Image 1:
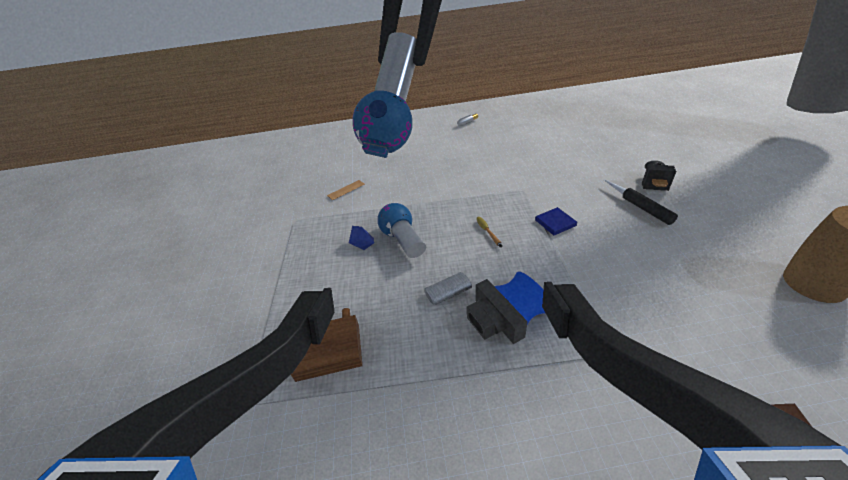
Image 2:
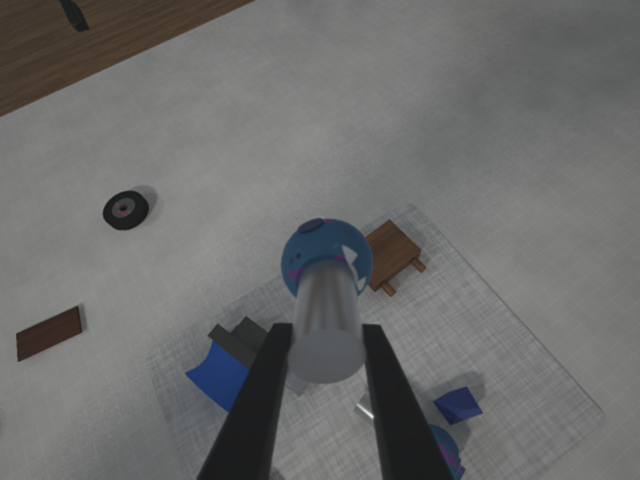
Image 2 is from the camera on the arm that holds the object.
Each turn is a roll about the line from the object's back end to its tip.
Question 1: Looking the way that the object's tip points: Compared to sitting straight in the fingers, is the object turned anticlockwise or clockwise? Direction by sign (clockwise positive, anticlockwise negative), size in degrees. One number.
-21
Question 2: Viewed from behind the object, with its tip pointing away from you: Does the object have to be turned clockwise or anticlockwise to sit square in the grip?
clockwise
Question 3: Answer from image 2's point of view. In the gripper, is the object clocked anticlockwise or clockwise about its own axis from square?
anticlockwise
